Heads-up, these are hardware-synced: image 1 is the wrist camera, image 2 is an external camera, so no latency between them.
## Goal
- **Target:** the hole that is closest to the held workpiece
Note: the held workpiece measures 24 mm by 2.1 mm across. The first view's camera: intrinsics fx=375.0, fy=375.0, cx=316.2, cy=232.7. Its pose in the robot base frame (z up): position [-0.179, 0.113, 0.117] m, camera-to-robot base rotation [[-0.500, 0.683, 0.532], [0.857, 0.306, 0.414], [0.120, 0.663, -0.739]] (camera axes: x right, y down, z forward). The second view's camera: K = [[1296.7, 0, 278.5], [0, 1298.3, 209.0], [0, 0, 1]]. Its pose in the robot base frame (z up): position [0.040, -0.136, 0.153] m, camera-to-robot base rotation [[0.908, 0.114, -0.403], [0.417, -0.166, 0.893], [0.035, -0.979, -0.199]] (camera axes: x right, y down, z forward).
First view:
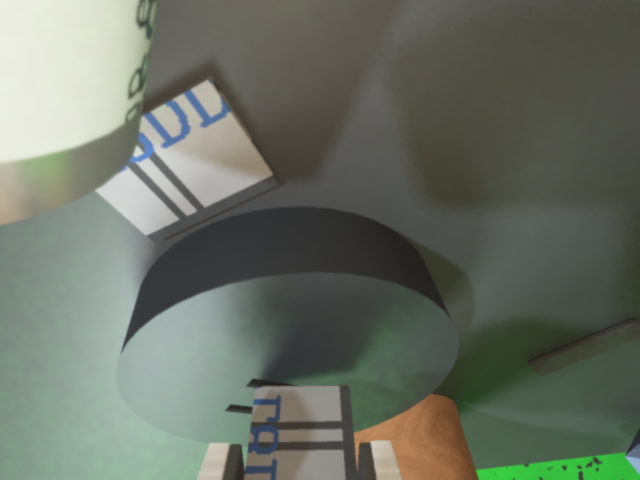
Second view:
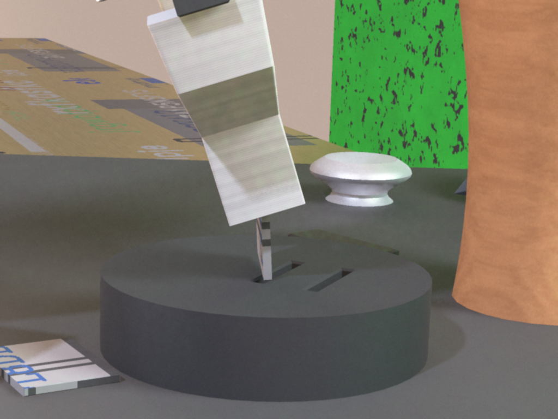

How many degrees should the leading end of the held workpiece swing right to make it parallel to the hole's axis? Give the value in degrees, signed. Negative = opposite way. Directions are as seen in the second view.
-4

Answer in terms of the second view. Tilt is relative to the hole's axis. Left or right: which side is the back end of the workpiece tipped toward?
Left

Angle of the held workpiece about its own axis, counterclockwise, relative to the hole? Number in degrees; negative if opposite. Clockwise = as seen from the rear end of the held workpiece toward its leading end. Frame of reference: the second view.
30

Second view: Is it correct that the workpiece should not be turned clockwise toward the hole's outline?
No

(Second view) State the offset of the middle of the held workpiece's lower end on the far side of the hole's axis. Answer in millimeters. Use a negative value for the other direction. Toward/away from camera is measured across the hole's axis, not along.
1.6

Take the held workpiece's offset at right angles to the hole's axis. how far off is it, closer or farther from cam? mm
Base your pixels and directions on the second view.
farther, 1.6 mm

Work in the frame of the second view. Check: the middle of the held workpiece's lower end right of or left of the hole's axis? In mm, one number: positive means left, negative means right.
3.7

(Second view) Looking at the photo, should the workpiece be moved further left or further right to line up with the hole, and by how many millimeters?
Further right, 3.7 mm

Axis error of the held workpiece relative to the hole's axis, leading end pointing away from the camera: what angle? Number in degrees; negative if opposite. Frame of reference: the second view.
7
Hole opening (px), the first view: [295, 389]
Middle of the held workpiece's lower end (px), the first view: [302, 387]
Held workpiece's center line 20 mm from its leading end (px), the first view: [301, 474]
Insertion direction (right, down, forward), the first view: [-0.12, -0.66, 0.74]
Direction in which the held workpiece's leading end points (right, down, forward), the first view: [-0.01, -0.61, 0.79]
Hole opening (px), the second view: [278, 271]
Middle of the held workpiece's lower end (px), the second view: [264, 264]
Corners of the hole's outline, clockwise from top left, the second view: [251, 281], [292, 261], [303, 262], [262, 282]
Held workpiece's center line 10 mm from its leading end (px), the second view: [262, 227]
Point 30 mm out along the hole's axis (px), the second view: [282, 157]
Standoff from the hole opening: 1.5 mm
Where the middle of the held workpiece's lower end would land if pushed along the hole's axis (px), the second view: [263, 269]
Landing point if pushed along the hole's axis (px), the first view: [302, 382]

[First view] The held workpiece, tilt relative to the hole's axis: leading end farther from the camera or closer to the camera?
Farther
